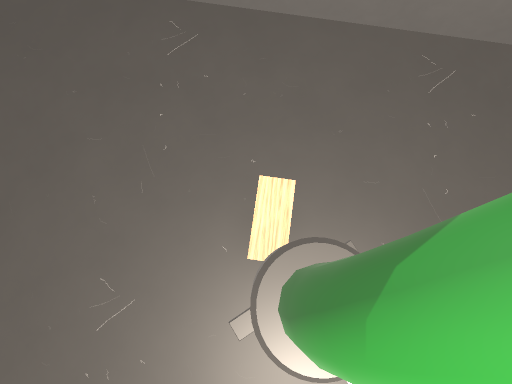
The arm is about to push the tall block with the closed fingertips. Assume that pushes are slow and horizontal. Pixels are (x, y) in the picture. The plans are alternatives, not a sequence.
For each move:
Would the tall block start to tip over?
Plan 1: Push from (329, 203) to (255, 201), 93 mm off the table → Yes
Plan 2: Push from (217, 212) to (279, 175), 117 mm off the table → Yes
